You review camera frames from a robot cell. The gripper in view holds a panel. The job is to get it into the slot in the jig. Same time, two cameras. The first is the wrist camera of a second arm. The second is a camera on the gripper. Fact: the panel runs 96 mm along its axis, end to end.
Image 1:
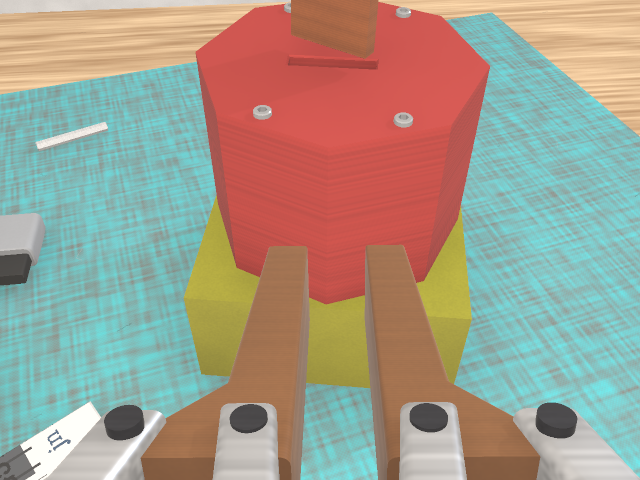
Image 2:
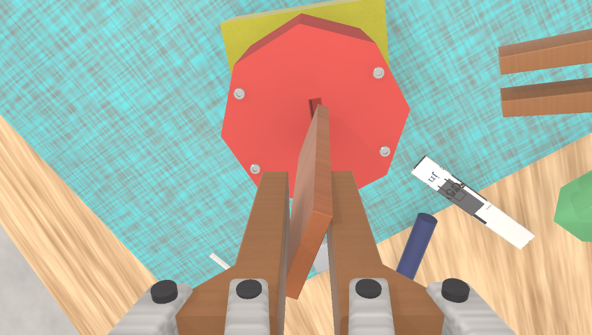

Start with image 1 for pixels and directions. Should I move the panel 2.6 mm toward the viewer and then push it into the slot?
Not yet. Roll the panel 27.6 degrees anticlockwise, as seen from its rear end. Then make that move, and guide it straight in.

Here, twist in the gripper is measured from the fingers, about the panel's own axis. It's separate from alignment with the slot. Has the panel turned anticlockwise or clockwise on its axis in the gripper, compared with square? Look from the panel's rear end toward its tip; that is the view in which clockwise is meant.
Clockwise
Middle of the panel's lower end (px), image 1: (331, 43)
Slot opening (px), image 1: (332, 61)
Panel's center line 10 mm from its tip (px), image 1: (333, 9)
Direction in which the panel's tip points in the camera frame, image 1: [-0.02, 0.73, 0.69]
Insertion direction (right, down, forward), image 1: [0.00, 0.71, 0.71]
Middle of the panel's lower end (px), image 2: (313, 131)
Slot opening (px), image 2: (318, 126)
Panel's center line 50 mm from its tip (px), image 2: (310, 177)
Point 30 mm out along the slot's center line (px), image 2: (320, 151)
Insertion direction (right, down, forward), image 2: [0.02, -0.40, 0.92]
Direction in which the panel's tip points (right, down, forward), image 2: [0.06, -0.38, 0.92]
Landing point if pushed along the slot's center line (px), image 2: (313, 128)
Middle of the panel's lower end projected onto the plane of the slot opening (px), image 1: (331, 57)
